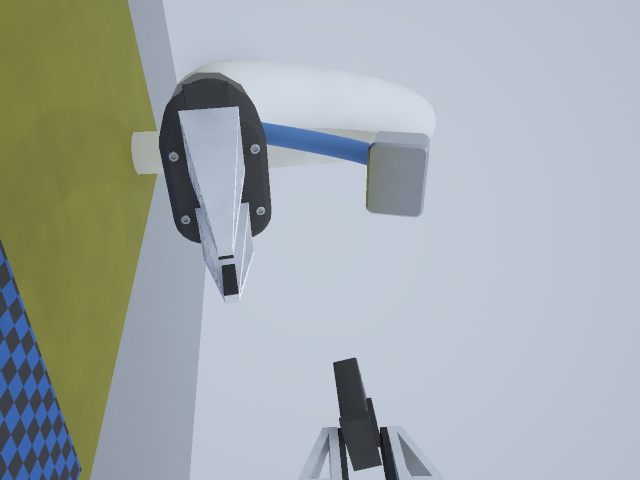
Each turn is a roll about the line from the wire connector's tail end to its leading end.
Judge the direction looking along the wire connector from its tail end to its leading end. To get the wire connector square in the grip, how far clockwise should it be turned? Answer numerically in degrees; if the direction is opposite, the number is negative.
13
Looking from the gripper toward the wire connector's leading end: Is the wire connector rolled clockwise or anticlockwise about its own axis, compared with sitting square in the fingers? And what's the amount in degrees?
13° anticlockwise
